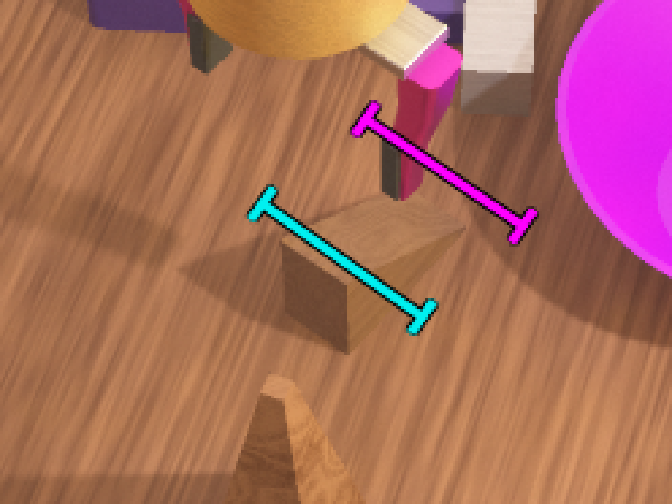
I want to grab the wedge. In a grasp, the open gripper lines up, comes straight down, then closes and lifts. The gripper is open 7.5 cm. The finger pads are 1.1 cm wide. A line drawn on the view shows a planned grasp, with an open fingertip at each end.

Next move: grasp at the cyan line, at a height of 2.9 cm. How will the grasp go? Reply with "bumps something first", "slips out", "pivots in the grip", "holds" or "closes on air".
holds
